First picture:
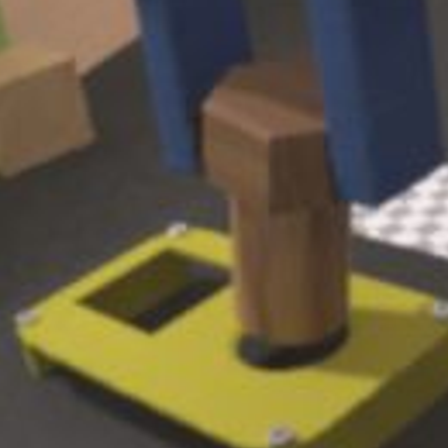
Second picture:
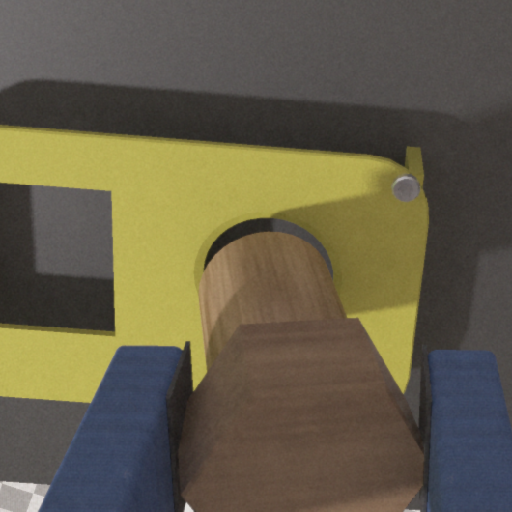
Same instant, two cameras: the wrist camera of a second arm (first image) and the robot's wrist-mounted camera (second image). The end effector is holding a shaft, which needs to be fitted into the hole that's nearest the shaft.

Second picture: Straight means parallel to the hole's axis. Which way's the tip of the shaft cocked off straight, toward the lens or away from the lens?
Away

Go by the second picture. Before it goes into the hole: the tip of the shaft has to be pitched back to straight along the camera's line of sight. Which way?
Toward the lens

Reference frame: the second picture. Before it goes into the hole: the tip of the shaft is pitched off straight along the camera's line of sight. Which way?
Away from the lens

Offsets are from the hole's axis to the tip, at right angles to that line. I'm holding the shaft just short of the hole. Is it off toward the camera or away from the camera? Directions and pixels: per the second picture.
It's off toward the camera.

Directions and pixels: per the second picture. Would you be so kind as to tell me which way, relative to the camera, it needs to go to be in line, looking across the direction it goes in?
Away from the camera

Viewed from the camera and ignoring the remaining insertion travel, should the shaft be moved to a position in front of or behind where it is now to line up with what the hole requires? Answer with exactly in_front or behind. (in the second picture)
behind

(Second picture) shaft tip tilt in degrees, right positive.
-13

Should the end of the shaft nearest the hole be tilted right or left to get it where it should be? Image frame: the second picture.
right
